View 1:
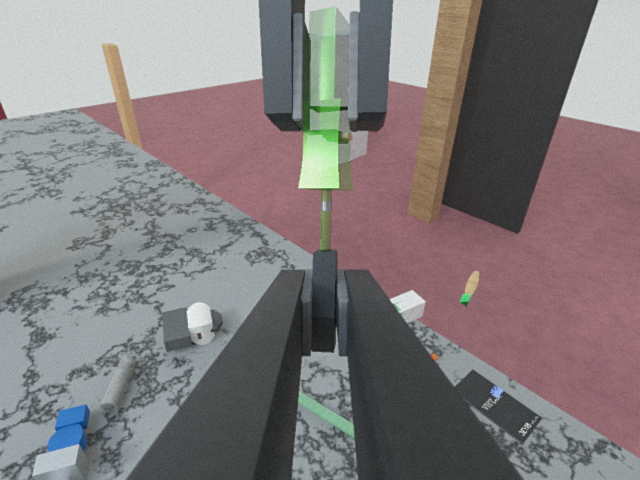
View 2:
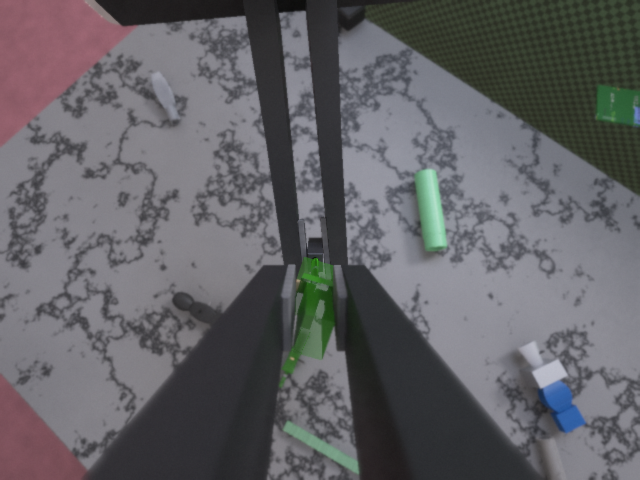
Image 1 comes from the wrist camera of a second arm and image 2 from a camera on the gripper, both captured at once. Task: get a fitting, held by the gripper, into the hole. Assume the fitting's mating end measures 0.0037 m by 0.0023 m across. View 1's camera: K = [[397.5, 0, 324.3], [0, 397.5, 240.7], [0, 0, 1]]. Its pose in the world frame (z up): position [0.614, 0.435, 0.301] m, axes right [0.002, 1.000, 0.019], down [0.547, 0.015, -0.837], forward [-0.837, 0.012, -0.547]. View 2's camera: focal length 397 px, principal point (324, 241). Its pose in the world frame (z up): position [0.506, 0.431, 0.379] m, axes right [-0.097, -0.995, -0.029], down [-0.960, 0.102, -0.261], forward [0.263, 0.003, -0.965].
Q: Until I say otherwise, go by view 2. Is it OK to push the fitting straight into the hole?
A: No. Twist the fitting 17.1° anticlockwise, as seen from its back end. Then push it straight in.
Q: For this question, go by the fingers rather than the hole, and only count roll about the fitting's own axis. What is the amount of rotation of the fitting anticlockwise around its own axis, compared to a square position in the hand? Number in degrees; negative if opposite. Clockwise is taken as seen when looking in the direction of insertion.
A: -17.1
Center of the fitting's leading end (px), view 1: (325, 250)
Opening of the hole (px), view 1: (325, 250)
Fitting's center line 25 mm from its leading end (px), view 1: (327, 145)
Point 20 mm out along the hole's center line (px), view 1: (327, 167)
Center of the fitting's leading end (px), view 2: (314, 262)
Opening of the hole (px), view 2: (315, 262)
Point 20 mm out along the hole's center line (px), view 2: (314, 282)
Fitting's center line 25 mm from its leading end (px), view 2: (314, 288)
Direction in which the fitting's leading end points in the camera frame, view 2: [-0.02, -0.24, 0.97]
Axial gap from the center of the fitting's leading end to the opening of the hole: 0.2 mm
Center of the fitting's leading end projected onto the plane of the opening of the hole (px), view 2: (314, 262)
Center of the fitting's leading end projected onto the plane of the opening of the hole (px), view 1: (325, 250)
